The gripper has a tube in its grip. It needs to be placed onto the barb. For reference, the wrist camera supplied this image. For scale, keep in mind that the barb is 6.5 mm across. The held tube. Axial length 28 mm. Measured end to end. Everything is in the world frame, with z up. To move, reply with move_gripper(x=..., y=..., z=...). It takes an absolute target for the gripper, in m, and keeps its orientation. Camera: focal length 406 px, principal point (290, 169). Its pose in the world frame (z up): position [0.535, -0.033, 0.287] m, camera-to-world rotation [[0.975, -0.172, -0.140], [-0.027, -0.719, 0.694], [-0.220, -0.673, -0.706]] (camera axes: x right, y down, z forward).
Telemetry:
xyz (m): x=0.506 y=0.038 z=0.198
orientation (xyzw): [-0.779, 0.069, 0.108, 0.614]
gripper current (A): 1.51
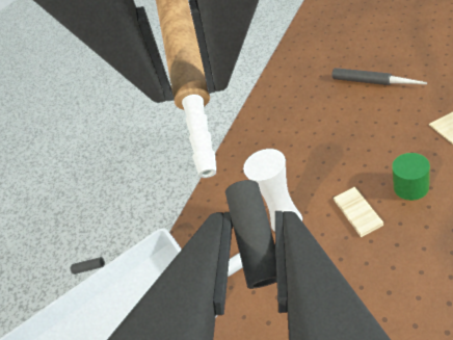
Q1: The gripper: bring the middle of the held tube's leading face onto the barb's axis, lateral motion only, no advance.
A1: move_gripper(x=0.498, y=0.036, z=0.200)

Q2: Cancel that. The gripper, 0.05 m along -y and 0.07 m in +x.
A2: move_gripper(x=0.576, y=-0.012, z=0.198)

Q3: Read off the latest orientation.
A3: [-0.779, 0.069, 0.108, 0.614]
